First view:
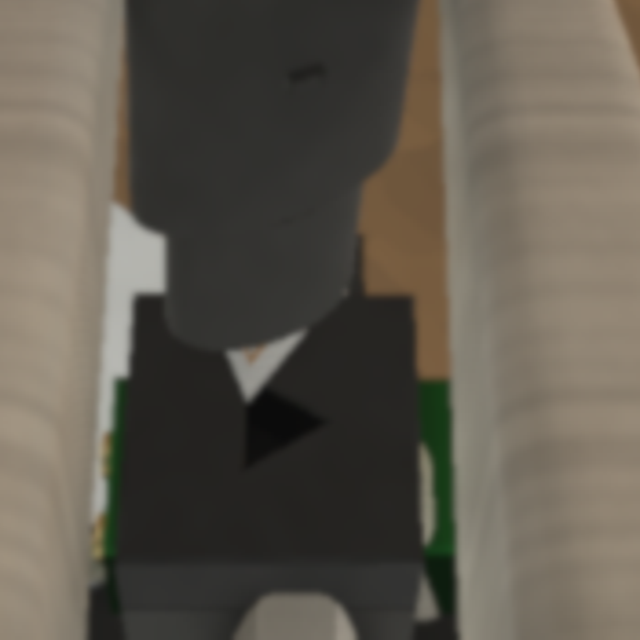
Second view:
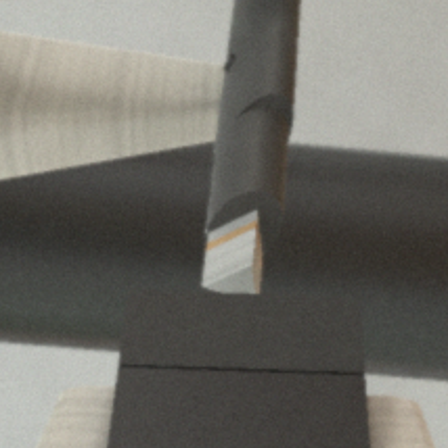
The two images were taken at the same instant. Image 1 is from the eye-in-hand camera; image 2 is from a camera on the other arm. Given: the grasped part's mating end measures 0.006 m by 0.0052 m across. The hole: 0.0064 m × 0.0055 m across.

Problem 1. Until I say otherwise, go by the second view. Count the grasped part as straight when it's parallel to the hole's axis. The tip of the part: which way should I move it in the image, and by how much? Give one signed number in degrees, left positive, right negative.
-2°
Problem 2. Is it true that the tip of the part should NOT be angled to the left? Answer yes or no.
yes
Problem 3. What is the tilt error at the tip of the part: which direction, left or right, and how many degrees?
Left, 2°
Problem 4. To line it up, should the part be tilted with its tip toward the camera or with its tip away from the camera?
Tilt it 2° with its tip toward the camera.
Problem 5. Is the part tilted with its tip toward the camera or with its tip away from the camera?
It's tilted 2° with its tip away from the camera.
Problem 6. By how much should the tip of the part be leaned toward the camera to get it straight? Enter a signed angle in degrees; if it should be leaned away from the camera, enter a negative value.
2°
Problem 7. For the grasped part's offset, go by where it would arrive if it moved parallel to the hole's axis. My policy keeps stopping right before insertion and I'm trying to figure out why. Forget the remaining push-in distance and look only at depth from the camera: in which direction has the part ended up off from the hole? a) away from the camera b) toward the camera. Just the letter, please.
a
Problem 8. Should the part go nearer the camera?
Yes
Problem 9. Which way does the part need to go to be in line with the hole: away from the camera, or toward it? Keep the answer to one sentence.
It needs to go toward the camera.
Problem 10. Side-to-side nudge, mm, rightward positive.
0.7 mm
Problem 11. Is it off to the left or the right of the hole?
left
